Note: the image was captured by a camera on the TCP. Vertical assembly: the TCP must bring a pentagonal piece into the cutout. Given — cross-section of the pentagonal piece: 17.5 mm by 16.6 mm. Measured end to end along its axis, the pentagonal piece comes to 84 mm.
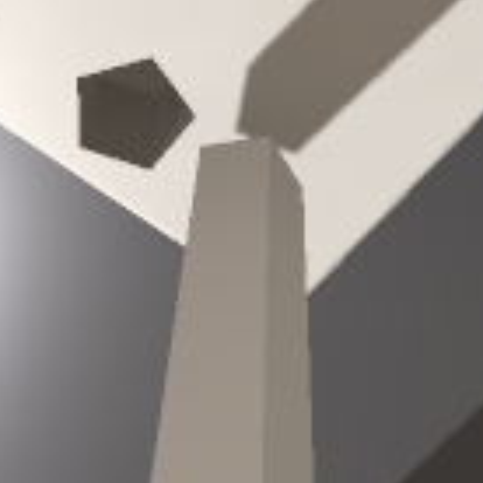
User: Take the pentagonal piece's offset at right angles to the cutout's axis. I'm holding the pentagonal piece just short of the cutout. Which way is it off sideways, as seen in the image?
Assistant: Right.

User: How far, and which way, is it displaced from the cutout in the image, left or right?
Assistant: 18 mm right

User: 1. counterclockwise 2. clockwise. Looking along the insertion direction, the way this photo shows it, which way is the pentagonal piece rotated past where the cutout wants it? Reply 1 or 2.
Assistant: 2

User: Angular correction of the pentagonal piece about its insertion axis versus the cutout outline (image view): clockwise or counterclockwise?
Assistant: counterclockwise

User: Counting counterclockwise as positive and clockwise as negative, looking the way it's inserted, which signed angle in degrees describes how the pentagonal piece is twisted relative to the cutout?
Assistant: -4°

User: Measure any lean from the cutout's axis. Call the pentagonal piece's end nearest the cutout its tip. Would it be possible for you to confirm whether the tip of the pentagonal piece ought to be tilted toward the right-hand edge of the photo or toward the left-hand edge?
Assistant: It ought to be tilted toward the left-hand edge.

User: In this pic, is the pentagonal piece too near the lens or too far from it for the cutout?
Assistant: Too far

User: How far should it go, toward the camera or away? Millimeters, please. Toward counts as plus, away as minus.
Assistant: +6 mm

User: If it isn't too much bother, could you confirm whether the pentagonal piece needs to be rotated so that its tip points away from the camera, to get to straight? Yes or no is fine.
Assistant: Yes
